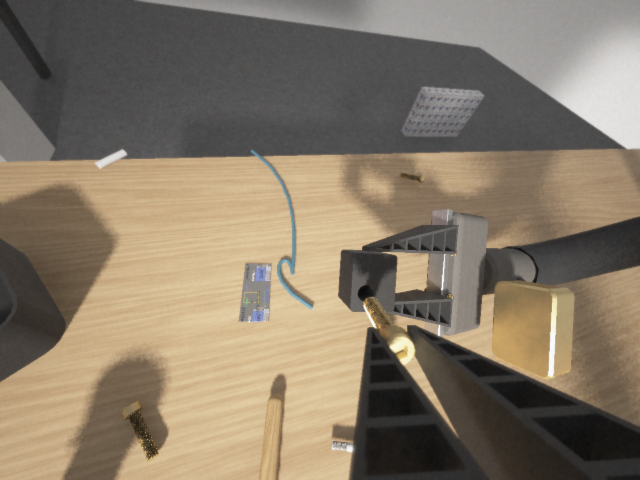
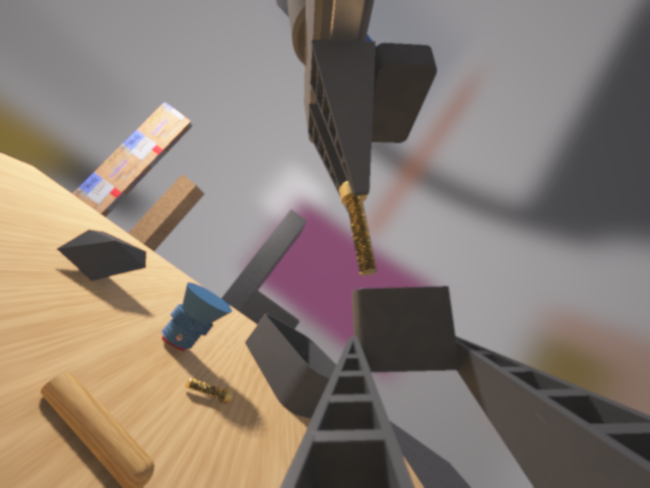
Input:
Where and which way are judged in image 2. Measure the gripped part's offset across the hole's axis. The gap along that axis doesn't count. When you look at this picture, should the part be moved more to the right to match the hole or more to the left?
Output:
right

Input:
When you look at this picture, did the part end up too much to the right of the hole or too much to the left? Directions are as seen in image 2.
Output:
left

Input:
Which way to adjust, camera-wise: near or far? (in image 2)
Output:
Far.

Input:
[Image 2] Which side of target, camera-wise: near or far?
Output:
Near.

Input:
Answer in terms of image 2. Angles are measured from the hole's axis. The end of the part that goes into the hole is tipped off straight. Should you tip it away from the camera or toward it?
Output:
away

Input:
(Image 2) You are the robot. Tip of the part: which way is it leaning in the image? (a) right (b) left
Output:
a

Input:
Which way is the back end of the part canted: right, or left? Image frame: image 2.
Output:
It's canted left.
